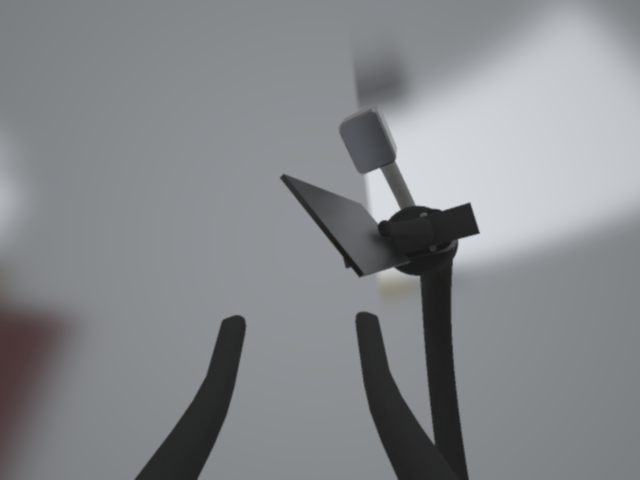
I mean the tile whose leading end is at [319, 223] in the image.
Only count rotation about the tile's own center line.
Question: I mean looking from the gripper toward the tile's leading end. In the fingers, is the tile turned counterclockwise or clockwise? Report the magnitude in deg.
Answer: Clockwise, 25.1°
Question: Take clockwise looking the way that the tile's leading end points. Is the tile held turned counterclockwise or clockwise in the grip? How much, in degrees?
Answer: Clockwise, 25.1°
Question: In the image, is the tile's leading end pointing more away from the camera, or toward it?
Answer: Toward
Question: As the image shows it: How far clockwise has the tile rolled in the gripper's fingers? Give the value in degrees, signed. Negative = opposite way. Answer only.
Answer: -25.1
